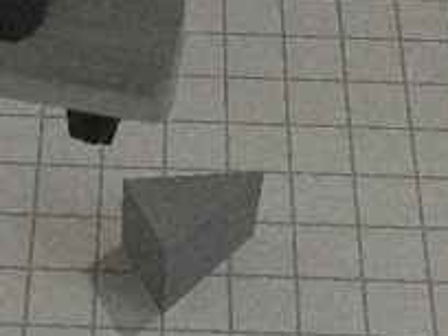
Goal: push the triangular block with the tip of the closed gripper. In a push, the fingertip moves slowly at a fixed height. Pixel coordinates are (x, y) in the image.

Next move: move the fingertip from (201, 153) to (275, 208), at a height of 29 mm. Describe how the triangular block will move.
It slides, and turns clockwise by about 20° (seen from above).
